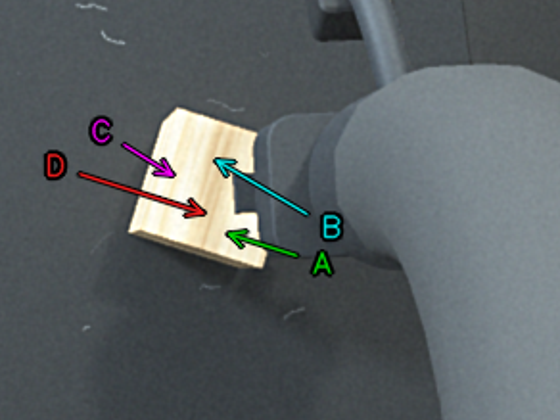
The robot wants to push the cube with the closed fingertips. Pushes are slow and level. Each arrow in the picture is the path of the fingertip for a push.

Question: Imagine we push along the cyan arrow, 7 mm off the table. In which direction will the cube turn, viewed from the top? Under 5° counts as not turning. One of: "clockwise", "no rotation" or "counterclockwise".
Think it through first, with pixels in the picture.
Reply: The push goes from (307, 214) to (217, 160).
In the picture, it goes mostly left.
The center of mass is at (209, 191). Projected to the push's height, it's at (202, 194).
The push's line passes above the center of mass.
Pushing left, above the center of mass, turns it counterclockwise.
Answer: counterclockwise
